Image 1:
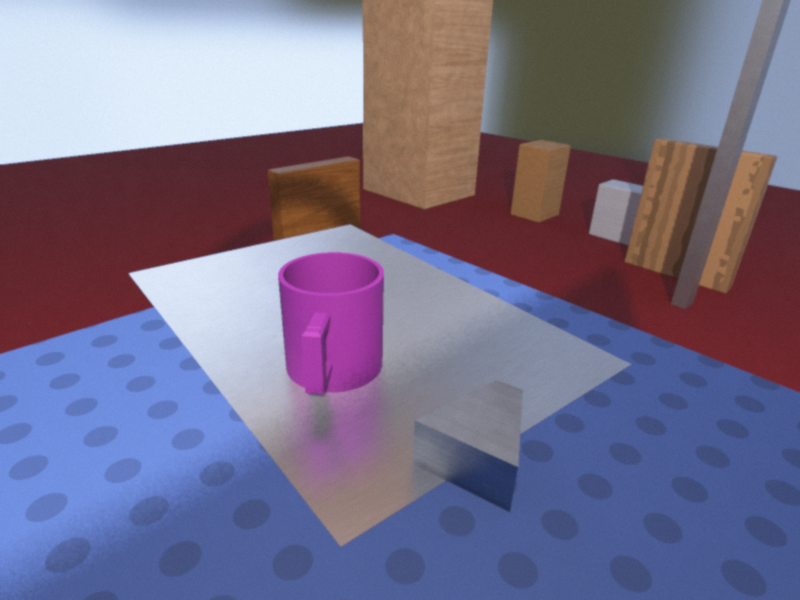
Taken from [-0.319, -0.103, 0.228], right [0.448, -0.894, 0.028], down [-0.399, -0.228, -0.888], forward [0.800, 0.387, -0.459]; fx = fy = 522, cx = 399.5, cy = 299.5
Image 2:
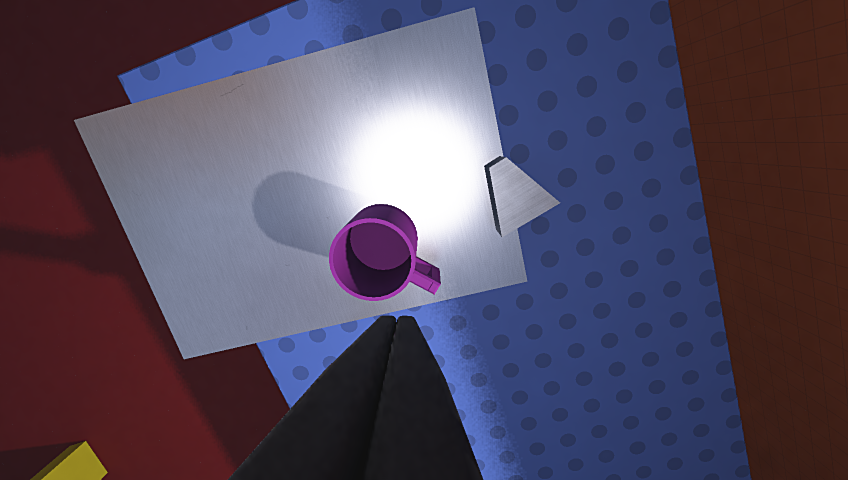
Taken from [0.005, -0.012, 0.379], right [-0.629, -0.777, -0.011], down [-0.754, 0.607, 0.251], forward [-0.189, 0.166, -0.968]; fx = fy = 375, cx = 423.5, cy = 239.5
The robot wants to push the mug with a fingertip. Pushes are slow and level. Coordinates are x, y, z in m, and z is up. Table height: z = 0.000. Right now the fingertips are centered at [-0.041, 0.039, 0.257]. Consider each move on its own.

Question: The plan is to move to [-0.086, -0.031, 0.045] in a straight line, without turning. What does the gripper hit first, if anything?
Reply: Nothing

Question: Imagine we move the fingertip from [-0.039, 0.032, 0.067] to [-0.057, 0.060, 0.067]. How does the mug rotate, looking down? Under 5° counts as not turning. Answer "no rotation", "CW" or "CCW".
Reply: CW

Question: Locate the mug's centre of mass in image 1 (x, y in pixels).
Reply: [331, 330]

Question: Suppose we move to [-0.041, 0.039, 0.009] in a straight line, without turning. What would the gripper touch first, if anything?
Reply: The mug
